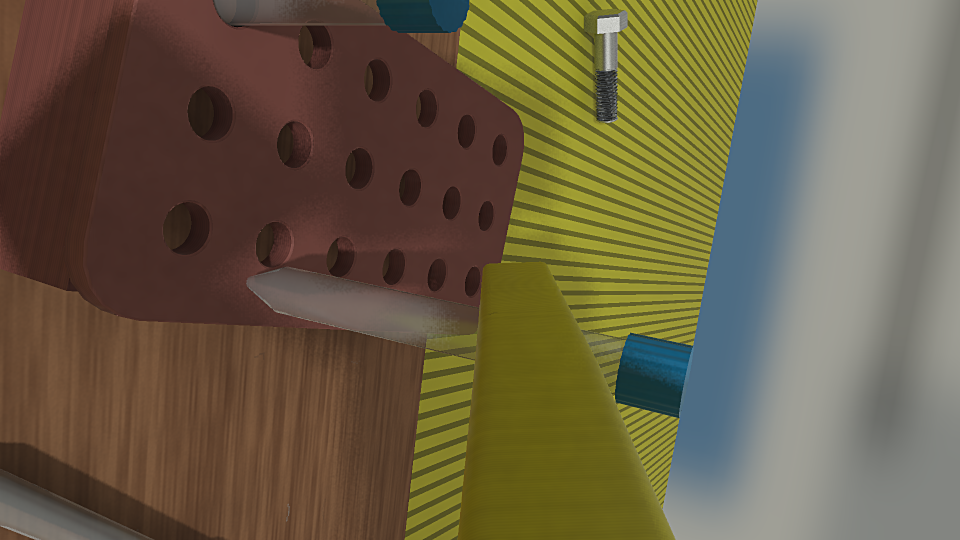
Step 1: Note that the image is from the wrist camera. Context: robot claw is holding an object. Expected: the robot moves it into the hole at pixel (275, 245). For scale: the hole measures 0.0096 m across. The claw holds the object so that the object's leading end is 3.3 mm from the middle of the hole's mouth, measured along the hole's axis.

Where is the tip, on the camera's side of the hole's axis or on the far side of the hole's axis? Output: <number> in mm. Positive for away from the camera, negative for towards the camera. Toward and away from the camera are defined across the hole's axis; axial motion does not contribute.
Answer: -7.2
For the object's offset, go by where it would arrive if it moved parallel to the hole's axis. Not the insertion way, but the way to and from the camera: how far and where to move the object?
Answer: 7.2 mm farther from the camera
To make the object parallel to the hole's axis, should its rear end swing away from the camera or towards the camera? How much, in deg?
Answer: 8° towards
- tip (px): (250, 282)
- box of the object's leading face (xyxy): [246, 276, 254, 287]
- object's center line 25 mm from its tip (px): (359, 307)
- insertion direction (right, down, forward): [-0.86, -0.17, 0.48]
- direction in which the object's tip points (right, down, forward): [-0.92, -0.18, 0.35]
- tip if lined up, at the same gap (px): (286, 247)
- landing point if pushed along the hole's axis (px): (238, 279)
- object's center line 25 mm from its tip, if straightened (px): (347, 307)
